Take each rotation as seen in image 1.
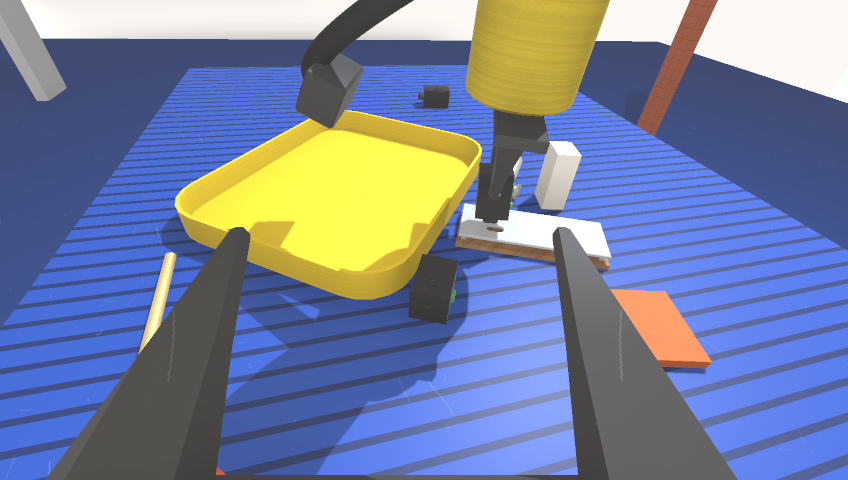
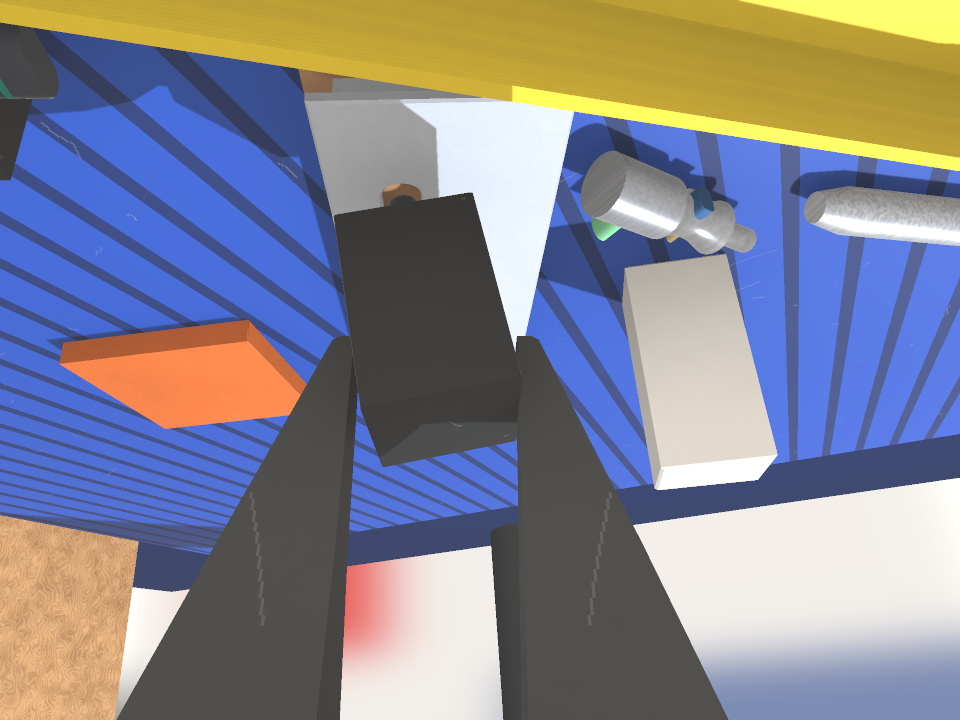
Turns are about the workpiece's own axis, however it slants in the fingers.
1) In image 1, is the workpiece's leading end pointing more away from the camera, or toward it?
away
